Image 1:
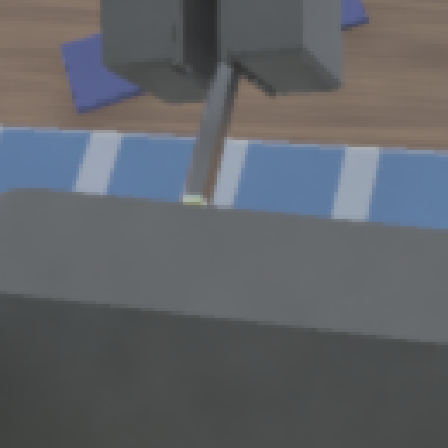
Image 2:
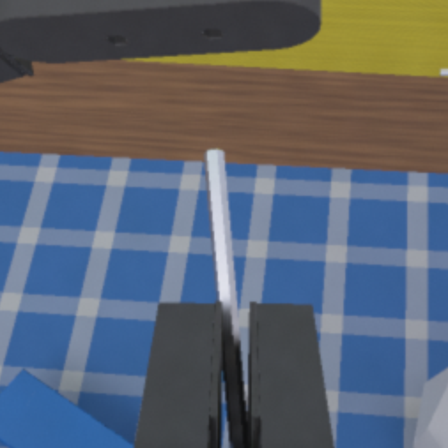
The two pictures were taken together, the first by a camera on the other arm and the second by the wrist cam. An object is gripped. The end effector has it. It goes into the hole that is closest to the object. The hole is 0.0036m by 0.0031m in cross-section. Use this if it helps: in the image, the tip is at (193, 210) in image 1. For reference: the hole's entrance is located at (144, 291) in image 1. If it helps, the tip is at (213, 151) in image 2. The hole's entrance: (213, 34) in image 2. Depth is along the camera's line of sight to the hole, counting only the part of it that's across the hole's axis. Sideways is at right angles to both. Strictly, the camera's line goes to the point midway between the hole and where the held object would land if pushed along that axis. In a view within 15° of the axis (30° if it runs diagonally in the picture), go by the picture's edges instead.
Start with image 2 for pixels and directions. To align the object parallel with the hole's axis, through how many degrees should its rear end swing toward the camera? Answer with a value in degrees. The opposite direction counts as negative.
-1
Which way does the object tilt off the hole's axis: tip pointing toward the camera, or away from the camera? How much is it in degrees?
Away, 1 degree
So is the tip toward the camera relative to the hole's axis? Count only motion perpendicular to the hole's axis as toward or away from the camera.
No
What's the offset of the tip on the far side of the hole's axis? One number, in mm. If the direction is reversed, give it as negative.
2
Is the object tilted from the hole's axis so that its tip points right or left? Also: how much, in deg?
Left, 5 degrees
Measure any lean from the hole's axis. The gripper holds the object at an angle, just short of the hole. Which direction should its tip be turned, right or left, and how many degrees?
Right, 5 degrees
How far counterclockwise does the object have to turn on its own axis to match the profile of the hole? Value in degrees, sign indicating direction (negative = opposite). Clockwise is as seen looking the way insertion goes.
1
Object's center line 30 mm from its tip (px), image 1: (225, 78)
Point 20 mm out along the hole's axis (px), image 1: (194, 180)
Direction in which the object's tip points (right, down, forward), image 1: [-0.10, 0.58, -0.81]
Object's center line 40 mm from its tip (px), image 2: (234, 395)
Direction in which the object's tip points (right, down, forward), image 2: [-0.09, -1.00, 0.01]
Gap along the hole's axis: 18 mm
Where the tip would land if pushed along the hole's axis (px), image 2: (214, 40)
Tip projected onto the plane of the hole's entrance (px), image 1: (149, 312)
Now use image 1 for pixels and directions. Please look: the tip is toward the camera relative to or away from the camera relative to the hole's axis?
Away
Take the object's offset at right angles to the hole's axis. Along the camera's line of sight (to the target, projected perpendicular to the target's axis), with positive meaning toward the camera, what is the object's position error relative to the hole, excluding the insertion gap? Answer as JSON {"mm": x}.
{"mm": -2}
